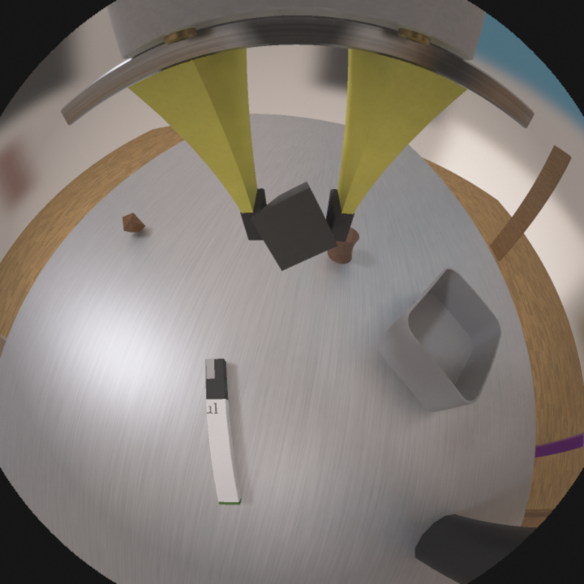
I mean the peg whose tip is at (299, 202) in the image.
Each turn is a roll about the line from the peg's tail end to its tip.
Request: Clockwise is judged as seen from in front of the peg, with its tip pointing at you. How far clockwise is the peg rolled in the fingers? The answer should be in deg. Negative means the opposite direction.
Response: 28

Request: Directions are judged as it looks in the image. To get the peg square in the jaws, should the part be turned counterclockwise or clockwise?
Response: clockwise

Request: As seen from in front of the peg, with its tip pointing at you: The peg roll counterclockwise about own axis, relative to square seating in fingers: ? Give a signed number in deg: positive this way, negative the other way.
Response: -28
